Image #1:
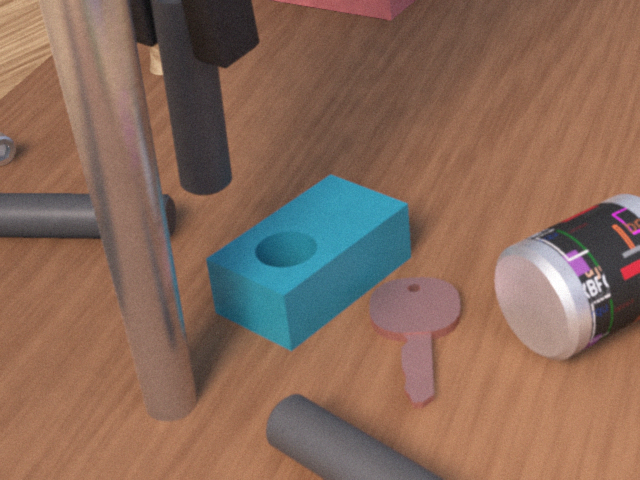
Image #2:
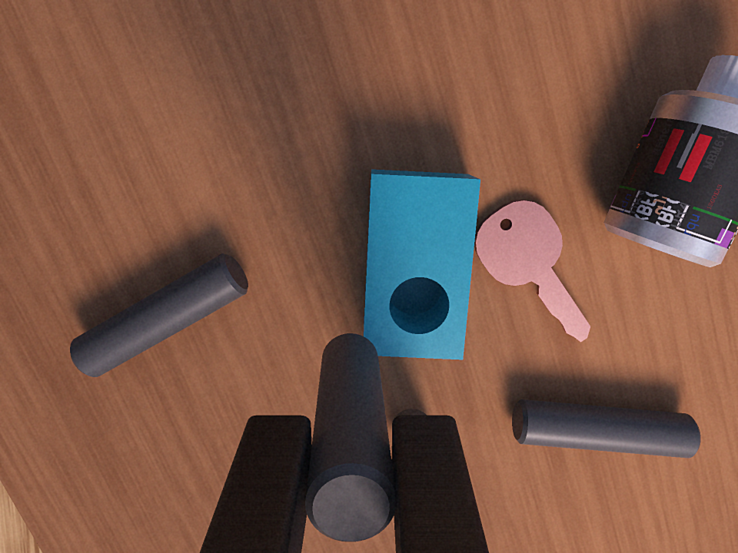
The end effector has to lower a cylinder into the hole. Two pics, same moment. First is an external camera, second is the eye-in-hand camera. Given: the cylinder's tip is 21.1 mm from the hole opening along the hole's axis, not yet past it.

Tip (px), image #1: [206, 183]
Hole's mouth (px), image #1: [286, 249]
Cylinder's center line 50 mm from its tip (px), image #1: [184, 29]
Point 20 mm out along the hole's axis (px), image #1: [278, 192]
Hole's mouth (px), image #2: [419, 306]
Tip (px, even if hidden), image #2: [350, 357]
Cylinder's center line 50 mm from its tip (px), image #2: [350, 464]
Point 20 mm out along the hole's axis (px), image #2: [425, 328]
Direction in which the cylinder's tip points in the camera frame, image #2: [-0.04, -0.25, 0.97]
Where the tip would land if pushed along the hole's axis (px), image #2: [352, 330]
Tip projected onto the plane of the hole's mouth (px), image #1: [216, 242]

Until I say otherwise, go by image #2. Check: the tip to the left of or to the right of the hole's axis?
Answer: Left

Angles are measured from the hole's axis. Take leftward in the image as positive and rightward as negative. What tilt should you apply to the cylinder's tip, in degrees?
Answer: -2°

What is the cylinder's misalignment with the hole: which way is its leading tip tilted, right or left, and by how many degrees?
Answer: Left, 2 degrees

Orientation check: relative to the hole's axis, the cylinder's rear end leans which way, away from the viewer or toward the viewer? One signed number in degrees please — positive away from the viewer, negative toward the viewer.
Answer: 0

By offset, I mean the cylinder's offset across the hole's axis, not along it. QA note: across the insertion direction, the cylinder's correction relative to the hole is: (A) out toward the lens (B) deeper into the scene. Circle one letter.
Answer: A

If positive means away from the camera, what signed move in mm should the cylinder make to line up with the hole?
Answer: -6.4 mm

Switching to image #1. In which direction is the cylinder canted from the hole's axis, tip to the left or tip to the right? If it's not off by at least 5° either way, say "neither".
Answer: neither

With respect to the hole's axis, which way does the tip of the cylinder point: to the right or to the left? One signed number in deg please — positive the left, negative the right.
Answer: +1
